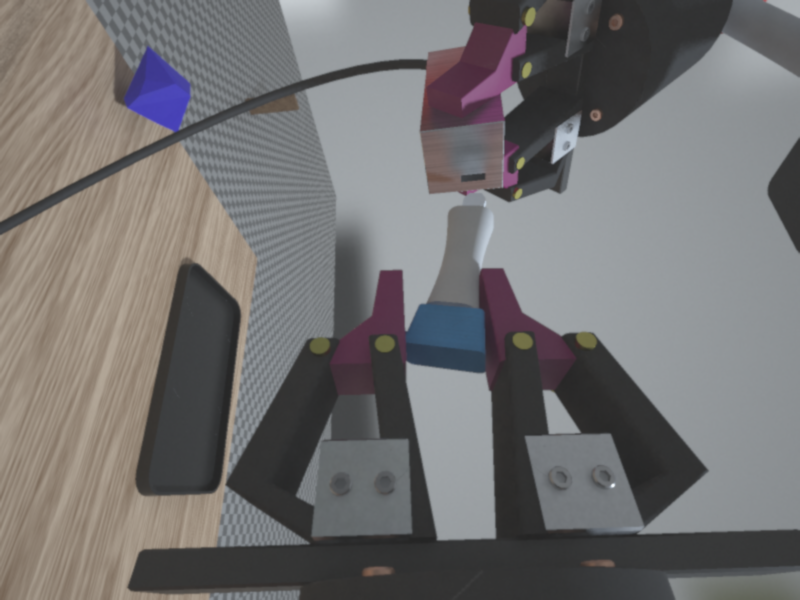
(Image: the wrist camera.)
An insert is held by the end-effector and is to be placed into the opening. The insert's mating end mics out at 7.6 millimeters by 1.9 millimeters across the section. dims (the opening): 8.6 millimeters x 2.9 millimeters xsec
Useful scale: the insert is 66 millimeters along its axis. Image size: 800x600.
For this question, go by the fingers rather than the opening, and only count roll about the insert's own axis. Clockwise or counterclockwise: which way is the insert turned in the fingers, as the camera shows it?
counterclockwise
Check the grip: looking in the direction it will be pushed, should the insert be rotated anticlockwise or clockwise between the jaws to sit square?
It should be rotated clockwise between the jaws.
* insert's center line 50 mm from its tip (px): (453, 308)
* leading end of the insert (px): (475, 194)
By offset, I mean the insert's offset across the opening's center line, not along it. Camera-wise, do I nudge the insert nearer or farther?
nearer
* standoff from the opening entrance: 4.9 mm
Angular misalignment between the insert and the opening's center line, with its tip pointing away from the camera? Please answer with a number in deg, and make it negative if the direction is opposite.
0
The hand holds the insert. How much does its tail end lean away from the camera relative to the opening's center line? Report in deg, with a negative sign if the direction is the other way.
0
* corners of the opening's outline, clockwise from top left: (460, 175), (485, 172), (485, 179), (461, 182)
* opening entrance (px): (473, 177)
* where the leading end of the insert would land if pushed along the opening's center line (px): (475, 185)
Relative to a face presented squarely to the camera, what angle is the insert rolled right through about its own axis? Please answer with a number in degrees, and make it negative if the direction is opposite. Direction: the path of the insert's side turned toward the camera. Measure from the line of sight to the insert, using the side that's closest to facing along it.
-11
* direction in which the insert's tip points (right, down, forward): [0.24, -0.80, 0.56]
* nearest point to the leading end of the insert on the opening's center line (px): (473, 186)
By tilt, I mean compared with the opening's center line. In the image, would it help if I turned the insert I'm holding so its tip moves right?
No
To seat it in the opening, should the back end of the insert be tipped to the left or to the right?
right
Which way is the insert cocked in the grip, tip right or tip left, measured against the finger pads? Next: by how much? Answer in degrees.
right, 15°
